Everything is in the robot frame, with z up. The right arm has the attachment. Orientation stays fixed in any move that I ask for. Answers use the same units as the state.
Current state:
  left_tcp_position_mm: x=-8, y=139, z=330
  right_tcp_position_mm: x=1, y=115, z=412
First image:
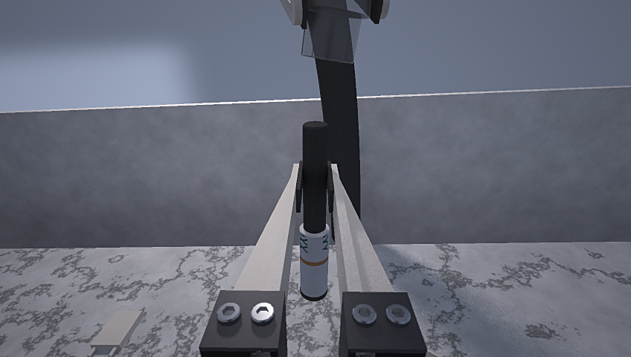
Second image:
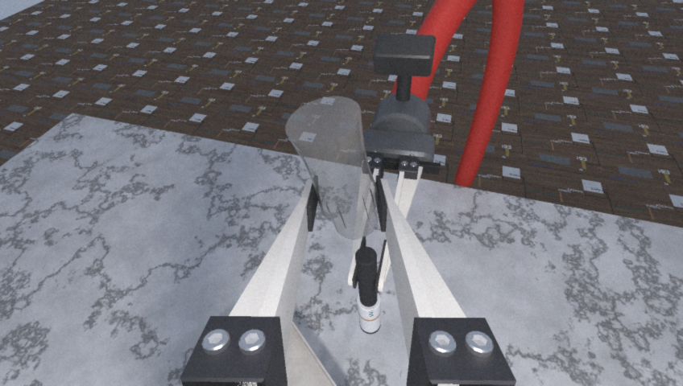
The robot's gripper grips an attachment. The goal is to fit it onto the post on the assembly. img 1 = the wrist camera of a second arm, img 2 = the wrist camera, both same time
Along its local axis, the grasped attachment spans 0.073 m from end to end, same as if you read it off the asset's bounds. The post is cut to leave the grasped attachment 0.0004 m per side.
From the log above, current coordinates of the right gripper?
x=1, y=115, z=412
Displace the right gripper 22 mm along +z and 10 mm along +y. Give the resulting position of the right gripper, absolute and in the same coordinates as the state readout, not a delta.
x=1, y=125, z=434
